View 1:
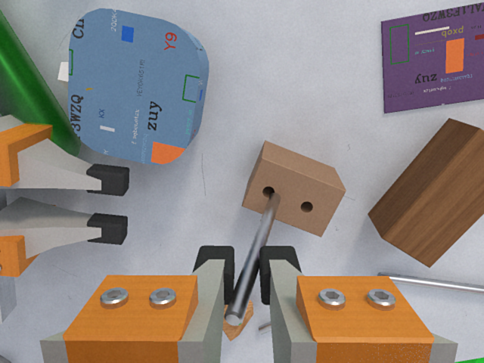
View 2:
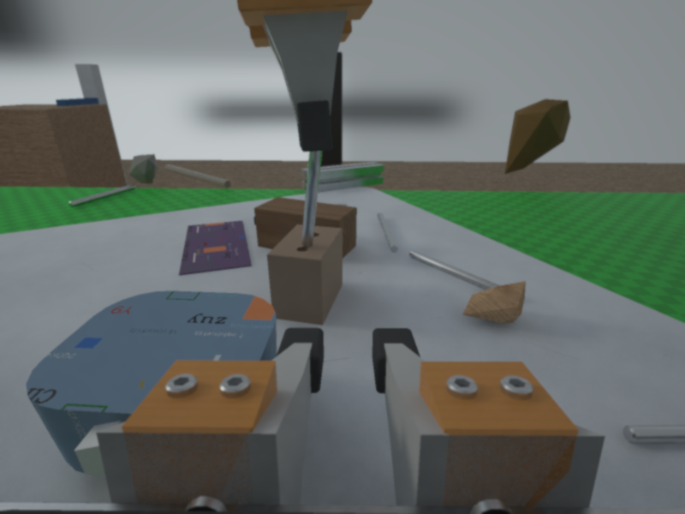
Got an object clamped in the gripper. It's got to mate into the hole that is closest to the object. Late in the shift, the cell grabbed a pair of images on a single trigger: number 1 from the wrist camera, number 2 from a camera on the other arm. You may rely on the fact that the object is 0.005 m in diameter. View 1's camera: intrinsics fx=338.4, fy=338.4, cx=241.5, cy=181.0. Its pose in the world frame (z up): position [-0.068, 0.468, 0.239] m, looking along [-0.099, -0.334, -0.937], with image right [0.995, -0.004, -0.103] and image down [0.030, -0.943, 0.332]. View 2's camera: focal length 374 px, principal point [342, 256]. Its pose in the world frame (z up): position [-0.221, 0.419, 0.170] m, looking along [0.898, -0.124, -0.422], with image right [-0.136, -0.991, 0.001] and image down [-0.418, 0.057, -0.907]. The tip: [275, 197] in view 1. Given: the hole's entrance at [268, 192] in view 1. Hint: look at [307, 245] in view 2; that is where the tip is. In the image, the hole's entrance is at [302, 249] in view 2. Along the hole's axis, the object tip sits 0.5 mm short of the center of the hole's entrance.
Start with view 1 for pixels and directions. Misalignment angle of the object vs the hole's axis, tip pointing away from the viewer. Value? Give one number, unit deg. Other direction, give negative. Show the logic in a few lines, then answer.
Tip at [275, 197]
50 mm back along its center line: [248, 275]
If it were straight, that would be at [273, 262]
The difference has a component of 16.6 px away from the viewer
At about 2.93 px/mm, that's 16.6 / 2.93 = 5.7 mm
Its rear end leans asin(5.7 / 50) = 7° that way, so its tip points toward the viewer
=> -7
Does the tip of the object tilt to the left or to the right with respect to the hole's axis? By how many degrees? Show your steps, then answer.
Tip at [275, 197]
50 mm back along its center line: [248, 275]
If it were straight, that would be at [273, 262]
The difference has a component of 24.7 px to the left
At about 3.43 px/mm, that's 24.7 / 3.43 = 7.2 mm
Its rear end leans asin(7.2 / 50) = 8° that way, so its tip points to the right
=> right, 8 deg
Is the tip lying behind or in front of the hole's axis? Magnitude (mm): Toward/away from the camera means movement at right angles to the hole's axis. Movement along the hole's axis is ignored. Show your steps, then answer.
View 1: tip at [275, 197], hole at [268, 192]
View 2: tip at [307, 245], hole at [302, 249]
Let g be the gap along the axis, d the offset away from view 1's camera, and s the offset to the right in view 1
s ≈ 2.9 mm
In view 1 it looks 2.0 mm out along the axis: 0.36 g + 0.93 d - 0.03 s = 2.0
In view 2 it looks 1.6 mm out along the axis: 0.92 g + 0.4 s = 1.6
Solving: g = 0.5 mm, d = 2.1 mm
=> behind, 2.1 mm
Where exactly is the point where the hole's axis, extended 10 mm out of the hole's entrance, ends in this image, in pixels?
[267, 201]
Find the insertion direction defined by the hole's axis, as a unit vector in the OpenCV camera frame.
[0.10, -0.33, 0.94]
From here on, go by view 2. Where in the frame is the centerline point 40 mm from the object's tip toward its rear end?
[315, 156]
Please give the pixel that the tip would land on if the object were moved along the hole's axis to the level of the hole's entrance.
[307, 246]
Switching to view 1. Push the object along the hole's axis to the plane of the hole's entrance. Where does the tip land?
[275, 196]
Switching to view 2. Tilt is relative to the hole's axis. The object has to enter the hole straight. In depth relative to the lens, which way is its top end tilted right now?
Toward the lens
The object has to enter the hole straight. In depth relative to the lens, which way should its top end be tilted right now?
Away from the lens
